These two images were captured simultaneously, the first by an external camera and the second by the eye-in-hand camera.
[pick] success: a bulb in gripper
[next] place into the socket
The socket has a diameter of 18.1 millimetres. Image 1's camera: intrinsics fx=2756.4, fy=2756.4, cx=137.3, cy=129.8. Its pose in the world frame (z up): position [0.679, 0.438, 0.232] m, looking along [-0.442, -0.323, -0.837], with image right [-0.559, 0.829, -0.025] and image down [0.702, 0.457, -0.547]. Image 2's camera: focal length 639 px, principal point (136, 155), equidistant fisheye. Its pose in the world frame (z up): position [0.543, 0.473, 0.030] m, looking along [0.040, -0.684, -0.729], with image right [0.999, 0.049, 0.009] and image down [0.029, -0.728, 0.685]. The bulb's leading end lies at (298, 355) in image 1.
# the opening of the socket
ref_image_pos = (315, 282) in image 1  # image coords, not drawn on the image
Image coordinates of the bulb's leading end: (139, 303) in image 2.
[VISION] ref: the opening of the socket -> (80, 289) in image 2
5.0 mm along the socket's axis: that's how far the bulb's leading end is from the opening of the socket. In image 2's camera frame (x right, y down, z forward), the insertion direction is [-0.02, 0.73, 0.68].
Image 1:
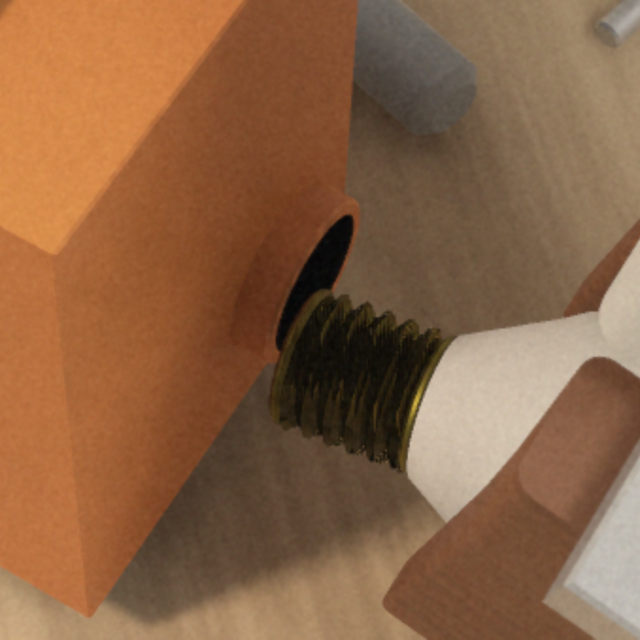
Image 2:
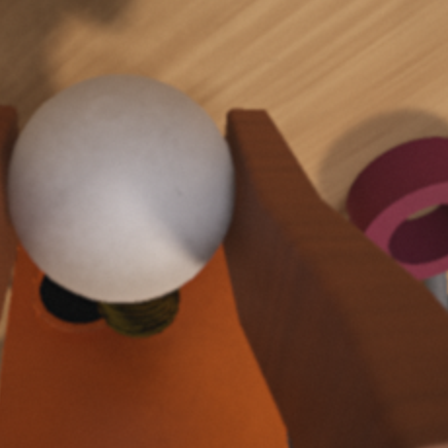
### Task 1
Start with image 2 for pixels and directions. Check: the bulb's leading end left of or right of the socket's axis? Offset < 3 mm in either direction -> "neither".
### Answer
right
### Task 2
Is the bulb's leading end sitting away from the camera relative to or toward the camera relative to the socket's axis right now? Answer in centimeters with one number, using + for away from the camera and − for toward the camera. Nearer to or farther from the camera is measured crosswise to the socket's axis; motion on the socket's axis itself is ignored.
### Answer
-0.72
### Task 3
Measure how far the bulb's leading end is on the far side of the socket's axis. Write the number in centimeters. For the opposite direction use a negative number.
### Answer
-0.72
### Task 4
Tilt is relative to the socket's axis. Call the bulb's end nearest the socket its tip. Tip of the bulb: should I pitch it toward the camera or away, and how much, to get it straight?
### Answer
Toward, 5.1°
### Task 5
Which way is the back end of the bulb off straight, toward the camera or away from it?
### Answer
Toward the camera, by 5.1°.
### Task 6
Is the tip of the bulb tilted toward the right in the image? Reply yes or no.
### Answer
yes
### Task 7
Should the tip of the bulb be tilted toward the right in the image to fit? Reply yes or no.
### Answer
no
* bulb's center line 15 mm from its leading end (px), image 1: (420, 401)
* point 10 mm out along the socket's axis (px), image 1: (389, 322)
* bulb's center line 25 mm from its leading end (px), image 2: (128, 234)
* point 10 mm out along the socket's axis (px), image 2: (78, 261)
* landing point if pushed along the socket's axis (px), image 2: (139, 316)
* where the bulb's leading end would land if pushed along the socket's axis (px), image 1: (260, 335)
